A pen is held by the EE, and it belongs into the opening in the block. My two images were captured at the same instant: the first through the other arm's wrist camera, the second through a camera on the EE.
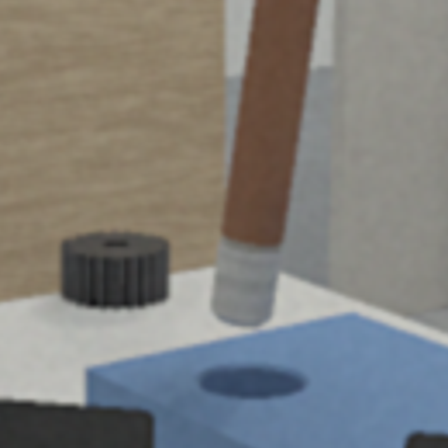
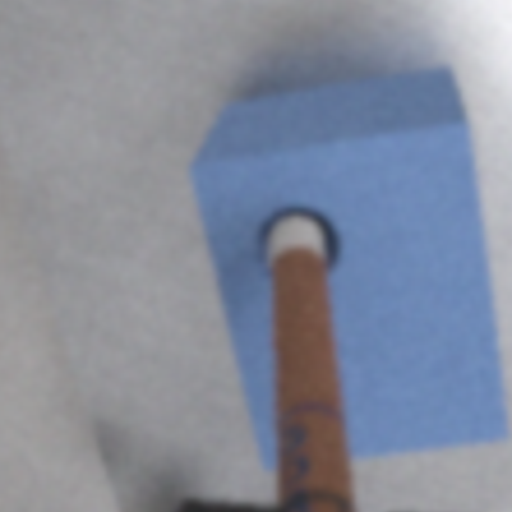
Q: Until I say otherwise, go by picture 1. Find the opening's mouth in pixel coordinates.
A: [252, 380]

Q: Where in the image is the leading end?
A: [239, 320]

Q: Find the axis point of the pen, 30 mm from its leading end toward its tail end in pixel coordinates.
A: [274, 87]

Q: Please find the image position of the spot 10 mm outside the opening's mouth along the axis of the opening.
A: [252, 302]

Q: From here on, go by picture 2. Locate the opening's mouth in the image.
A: [297, 246]

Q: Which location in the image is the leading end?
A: [296, 238]

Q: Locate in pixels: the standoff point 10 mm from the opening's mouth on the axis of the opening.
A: [292, 270]

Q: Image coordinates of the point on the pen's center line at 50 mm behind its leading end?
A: [310, 428]

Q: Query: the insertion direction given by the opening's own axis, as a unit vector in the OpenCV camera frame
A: [0.10, -0.46, 0.88]

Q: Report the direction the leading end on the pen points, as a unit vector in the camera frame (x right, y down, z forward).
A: [-0.01, -0.52, 0.85]

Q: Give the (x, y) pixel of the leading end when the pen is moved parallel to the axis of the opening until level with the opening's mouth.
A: [299, 223]

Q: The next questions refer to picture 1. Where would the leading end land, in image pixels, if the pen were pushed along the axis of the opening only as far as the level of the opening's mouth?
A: [239, 370]

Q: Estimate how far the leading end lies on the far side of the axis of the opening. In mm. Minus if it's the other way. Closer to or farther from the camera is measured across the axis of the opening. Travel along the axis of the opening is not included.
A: +3.8

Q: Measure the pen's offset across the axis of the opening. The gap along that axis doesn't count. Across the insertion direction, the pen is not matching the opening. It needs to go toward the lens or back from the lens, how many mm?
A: Toward the lens, 3.8 mm.

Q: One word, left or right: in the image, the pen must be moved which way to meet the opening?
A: right

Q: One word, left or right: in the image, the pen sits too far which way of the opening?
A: left

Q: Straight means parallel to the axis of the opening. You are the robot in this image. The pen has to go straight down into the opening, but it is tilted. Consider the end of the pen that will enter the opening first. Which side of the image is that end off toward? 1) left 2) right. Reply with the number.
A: 1

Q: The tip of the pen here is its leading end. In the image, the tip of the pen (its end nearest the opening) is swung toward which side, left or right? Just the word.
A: left
